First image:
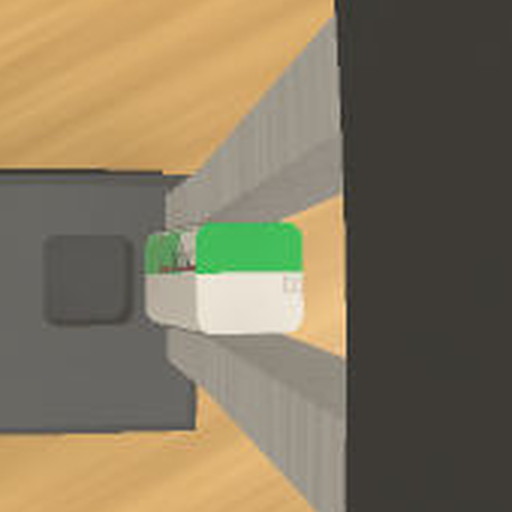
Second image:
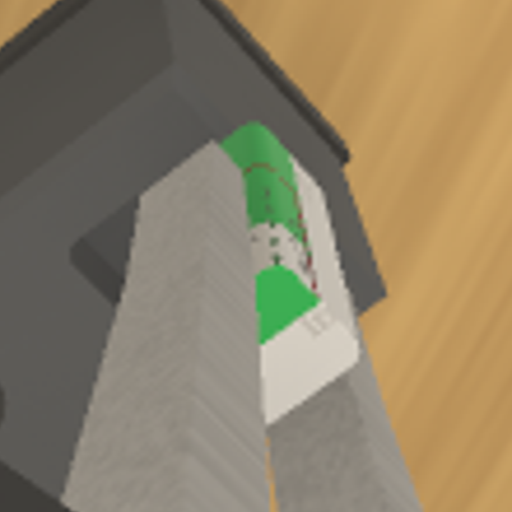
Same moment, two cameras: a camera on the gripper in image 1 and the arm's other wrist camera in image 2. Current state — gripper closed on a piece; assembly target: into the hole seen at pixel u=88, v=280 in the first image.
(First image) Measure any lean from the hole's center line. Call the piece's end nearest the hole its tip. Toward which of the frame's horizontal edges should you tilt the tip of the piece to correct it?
Toward the top edge
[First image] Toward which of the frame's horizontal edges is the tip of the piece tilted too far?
Toward the bottom edge
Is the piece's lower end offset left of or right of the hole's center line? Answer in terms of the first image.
Right
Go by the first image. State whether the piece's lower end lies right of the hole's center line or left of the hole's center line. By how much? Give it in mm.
15.5 mm right
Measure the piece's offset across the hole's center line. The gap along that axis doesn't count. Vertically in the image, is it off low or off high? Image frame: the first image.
High
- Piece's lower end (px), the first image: (188,277)
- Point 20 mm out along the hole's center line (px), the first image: (106,293)
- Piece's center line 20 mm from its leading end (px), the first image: (219,277)
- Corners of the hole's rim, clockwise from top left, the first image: (42,235), (134,234), (133,325), (43,326)
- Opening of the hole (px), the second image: (145,257)
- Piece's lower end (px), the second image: (246,194)
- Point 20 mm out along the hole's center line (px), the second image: (156,349)
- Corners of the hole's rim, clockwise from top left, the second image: (60,253), (154,181), (231,261), (138,329)
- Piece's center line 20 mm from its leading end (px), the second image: (257,273)
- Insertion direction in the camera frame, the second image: [-0.05, -0.42, 0.90]
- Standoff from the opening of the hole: 4.1 mm
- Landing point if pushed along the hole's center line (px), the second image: (242,178)
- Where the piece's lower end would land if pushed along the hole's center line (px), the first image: (183,275)
